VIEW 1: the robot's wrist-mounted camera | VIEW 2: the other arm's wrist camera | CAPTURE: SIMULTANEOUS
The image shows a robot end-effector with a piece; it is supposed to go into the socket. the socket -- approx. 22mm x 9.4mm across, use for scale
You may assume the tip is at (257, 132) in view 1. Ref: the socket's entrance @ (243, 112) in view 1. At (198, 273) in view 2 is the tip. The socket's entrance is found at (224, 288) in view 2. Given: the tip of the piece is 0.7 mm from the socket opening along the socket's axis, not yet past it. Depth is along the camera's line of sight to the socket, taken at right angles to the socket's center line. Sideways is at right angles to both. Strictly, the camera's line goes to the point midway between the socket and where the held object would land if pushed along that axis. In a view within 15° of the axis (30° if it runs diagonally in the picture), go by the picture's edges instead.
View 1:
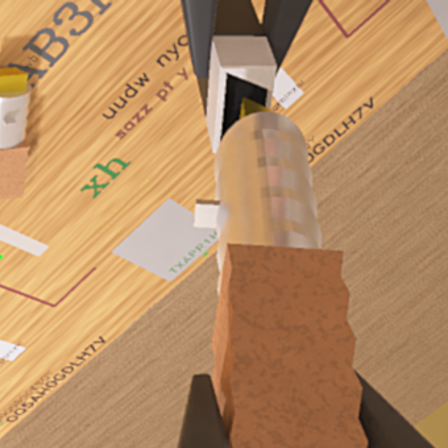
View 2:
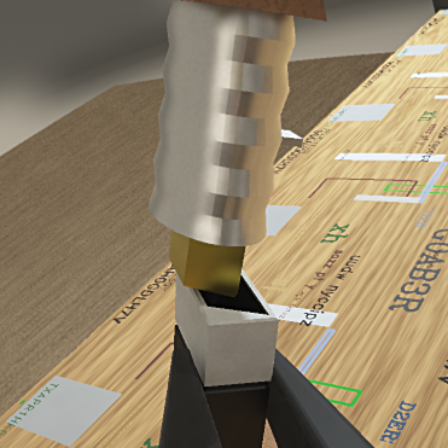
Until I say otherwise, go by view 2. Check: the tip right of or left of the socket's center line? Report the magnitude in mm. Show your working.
Tip at (198, 273), socket at (224, 288)
Gap along the axis ≈ 0.7 mm
Pushed straight in, it lands at (198, 276)
Its miss has a component of 26.7 px left
Scale that way ≈ 5.31 px/mm
Offset = 26.7 / 5.31 = 5.0 mm
Final answer: Left, 5.0 mm

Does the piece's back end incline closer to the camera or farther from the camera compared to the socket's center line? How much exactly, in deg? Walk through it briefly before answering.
Tip at (198, 273)
30 mm back along its center line: (219, 117)
If it were straight, that would be at (201, 116)
The difference has a component of 1.3 px farther from the camera
At about 1.11 px/mm, that's 1.3 / 1.11 = 1.2 mm
Its back end leans asin(1.2 / 30) = 2° that way, so its tip points closer to the camera
Final answer: Farther, 2°

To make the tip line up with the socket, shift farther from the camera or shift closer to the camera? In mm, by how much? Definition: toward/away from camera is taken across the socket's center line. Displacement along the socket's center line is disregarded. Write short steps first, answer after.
View 2: tip at (198, 273), socket at (224, 288)
View 1: tip at (257, 132), socket at (243, 112)
Let g be the gap along the axis, d the offset away from view 2's camera, and s the offset to the right in view 2
s ≈ -5.0 mm
In view 2 it looks 2.4 mm out along the axis: 0.9 g + 0.43 d + 0.01 s = 2.4
In view 1 it looks 1.8 mm across the axis (right is positive): -0.55 d - 0.83 s = 1.8
Solving: g = 0.7 mm, d = 4.3 mm
Final answer: Closer, 4.3 mm

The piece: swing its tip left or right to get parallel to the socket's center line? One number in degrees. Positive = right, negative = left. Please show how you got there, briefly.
Tip at (198, 273)
30 mm back along its center line: (219, 117)
If it were straight, that would be at (201, 116)
The difference has a component of 17.6 px right
At about 5.71 px/mm, that's 17.6 / 5.71 = 3.1 mm
Its back end leans asin(3.1 / 30) = 6° that way, so its tip points left
Final answer: 6

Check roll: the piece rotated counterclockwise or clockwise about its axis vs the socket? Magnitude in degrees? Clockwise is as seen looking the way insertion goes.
0°

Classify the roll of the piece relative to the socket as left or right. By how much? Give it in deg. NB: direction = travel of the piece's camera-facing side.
0°
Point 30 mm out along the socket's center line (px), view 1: (268, 204)
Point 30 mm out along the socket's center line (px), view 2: (231, 127)
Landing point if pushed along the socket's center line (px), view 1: (256, 130)
